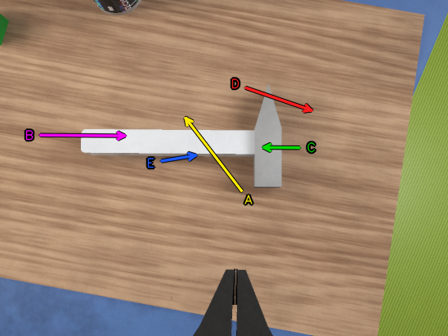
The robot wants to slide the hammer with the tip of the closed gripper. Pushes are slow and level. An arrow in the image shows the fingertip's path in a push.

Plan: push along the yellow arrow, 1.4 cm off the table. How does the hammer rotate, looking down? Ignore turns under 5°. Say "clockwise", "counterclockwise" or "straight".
clockwise
